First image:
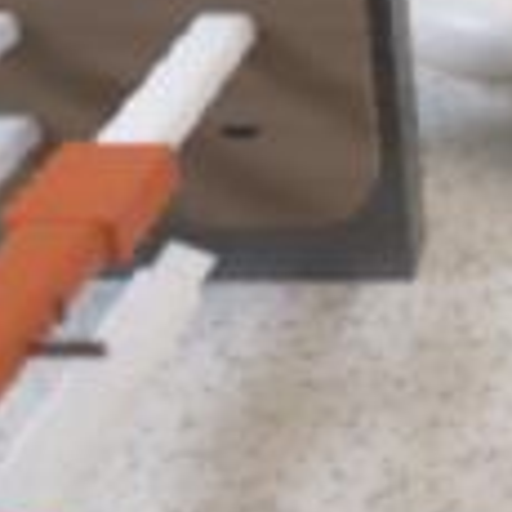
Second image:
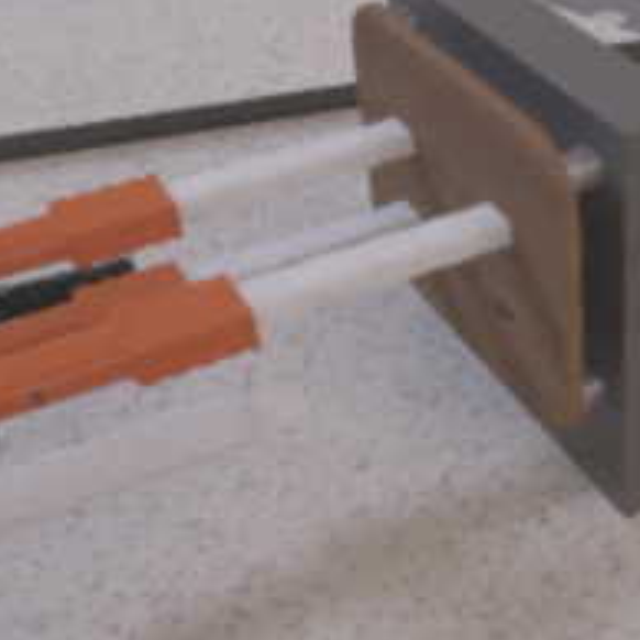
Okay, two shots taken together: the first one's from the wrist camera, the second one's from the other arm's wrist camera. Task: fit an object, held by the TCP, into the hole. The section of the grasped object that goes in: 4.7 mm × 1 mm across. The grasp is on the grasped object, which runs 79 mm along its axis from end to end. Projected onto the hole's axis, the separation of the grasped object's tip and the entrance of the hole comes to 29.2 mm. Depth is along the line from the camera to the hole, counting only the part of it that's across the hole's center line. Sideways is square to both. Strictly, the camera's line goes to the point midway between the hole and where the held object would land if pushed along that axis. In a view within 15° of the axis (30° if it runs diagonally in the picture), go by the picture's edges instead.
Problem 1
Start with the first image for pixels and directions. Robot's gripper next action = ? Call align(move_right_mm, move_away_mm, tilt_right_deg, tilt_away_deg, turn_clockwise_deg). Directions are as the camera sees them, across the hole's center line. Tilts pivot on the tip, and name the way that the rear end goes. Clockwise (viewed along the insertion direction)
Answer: align(-2.4, 2.8, 2, -1, -24)
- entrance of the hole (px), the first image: (240, 131)
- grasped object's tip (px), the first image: (192, 253)
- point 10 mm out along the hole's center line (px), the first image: (215, 171)
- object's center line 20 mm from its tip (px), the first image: (111, 375)
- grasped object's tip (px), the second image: (304, 397)
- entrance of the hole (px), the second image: (504, 311)
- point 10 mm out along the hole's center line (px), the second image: (436, 336)
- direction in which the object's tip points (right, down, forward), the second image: [0.87, -0.29, 0.41]
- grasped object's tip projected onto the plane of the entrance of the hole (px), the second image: (517, 318)
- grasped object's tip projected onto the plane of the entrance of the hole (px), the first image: (268, 124)
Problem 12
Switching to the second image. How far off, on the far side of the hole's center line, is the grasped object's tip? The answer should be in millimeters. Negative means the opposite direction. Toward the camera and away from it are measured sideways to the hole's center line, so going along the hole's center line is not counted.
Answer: -3
